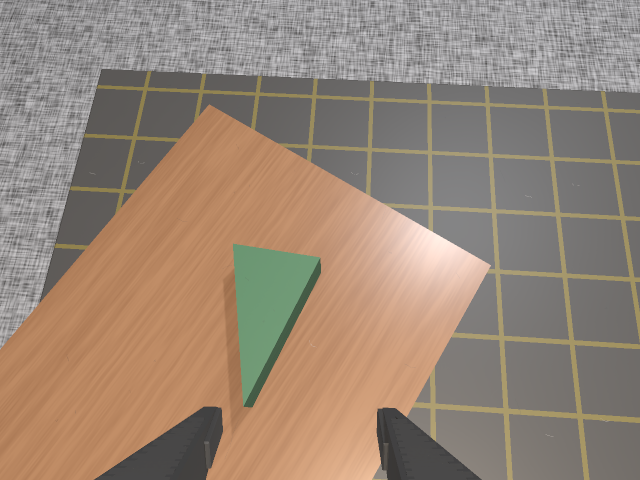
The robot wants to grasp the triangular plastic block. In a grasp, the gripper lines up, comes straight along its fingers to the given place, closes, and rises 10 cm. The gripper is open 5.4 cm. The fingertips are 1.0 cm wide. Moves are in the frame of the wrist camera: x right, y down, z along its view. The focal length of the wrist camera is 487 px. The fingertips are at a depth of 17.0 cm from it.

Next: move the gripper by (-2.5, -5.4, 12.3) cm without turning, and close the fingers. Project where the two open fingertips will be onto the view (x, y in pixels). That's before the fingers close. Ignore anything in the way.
(222, 254) and (312, 254)

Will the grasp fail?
Yes
